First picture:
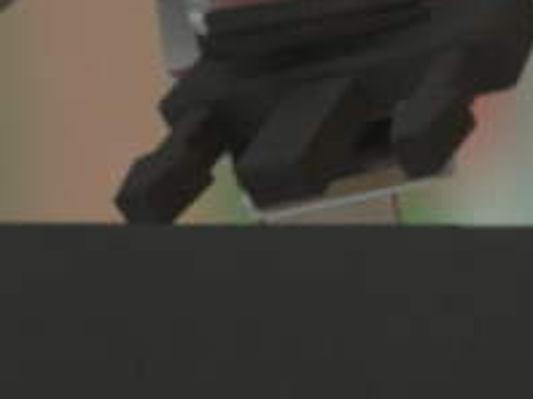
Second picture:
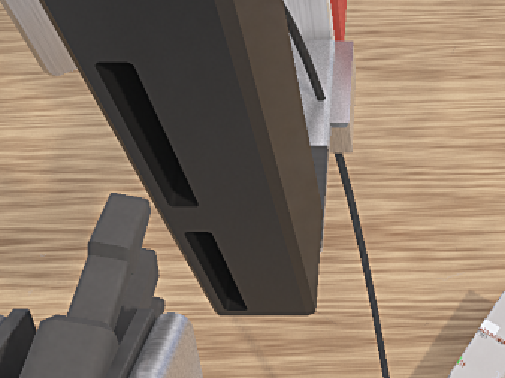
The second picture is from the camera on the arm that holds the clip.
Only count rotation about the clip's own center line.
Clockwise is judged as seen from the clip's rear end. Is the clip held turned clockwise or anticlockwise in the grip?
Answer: Clockwise
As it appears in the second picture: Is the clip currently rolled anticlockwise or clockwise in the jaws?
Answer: Clockwise
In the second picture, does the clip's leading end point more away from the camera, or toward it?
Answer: Away
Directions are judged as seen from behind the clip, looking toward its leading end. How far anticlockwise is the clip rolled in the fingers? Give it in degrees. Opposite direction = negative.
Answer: -13
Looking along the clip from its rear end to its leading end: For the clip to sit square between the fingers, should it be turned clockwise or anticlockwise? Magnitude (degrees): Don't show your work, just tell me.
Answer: 13° anticlockwise
